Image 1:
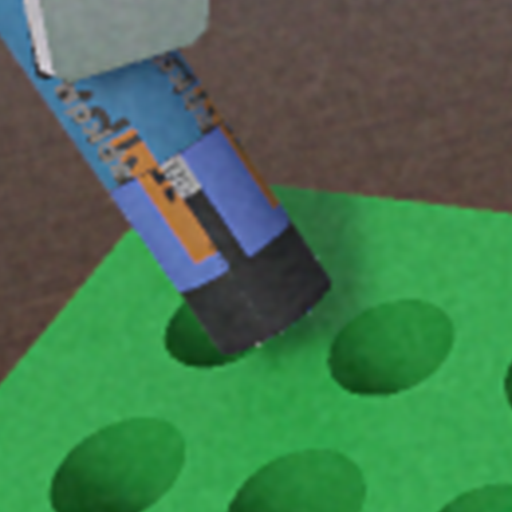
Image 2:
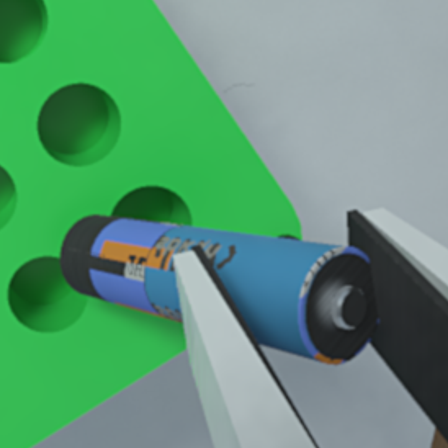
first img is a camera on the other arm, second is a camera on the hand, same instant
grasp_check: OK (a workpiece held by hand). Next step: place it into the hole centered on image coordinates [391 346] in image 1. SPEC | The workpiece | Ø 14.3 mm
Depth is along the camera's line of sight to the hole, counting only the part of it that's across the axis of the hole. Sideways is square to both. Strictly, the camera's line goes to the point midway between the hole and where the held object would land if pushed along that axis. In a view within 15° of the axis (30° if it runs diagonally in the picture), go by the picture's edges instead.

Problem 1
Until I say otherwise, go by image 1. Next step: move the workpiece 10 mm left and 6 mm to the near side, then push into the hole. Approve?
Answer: No. That move goes the wrong way. Swing the workpiece's back end 11° right and 28° to the near side, pivoting on its tip. Shift the workpiece 10 mm right and 6 mm to the near side. Then push it straight in.
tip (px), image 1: (278, 318)
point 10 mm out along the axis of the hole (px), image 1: (368, 284)
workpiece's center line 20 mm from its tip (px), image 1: (178, 171)
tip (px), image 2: (92, 254)
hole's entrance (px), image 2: (47, 294)
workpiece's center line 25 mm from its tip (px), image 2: (194, 275)
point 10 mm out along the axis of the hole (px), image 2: (50, 312)
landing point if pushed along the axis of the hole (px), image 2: (89, 247)
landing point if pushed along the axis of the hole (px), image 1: (293, 352)
